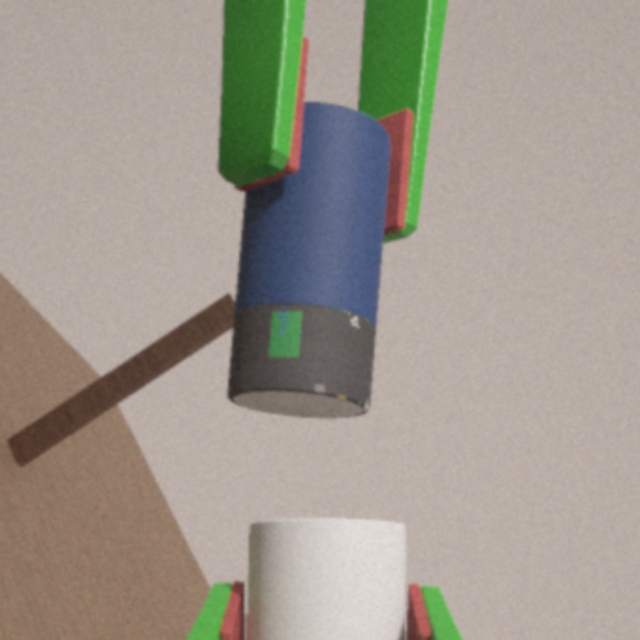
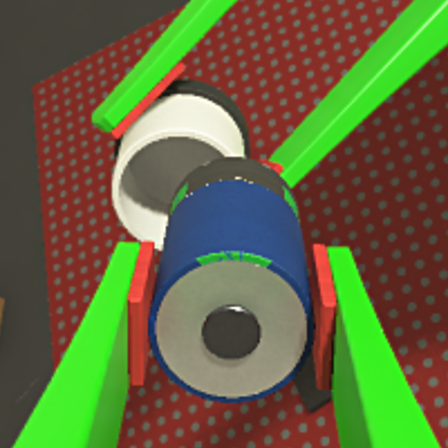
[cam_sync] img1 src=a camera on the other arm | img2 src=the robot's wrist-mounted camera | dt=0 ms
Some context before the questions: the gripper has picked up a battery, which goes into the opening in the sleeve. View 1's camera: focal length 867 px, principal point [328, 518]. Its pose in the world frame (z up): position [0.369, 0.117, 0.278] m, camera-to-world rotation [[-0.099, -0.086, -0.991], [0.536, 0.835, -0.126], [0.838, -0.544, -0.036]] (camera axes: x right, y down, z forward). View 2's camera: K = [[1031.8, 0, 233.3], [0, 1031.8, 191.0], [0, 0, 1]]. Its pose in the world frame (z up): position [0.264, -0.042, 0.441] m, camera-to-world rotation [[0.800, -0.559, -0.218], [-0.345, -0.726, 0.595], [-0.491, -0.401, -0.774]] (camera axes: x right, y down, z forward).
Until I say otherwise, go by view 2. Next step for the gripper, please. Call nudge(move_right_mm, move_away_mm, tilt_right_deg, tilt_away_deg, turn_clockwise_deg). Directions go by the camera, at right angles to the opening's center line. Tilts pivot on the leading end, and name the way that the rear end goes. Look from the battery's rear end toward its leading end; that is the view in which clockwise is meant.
nudge(-11.5, 3.5, 2, 4, 0)
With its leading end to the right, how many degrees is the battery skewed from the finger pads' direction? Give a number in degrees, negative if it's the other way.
0
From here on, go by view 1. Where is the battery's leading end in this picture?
[298, 406]
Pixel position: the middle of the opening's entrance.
[327, 524]
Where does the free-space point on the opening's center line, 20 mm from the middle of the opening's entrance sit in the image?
[329, 421]
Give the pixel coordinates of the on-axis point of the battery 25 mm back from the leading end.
[309, 270]
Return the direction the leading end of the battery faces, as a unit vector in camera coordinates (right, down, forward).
[-0.08, 1.00, -0.06]
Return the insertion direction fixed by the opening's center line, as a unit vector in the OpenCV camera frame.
[-0.02, 1.00, -0.08]
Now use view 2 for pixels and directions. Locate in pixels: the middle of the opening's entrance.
[179, 193]
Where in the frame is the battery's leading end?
[234, 218]
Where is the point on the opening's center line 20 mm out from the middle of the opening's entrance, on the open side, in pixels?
[176, 231]
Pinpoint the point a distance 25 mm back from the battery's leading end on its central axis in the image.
[232, 267]
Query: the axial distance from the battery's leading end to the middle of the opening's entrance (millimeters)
21
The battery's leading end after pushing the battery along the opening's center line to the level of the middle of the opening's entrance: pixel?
[232, 179]
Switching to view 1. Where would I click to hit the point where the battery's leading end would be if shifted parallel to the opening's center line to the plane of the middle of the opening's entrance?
[296, 519]
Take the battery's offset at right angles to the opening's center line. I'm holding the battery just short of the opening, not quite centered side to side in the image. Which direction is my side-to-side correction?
Rightward.
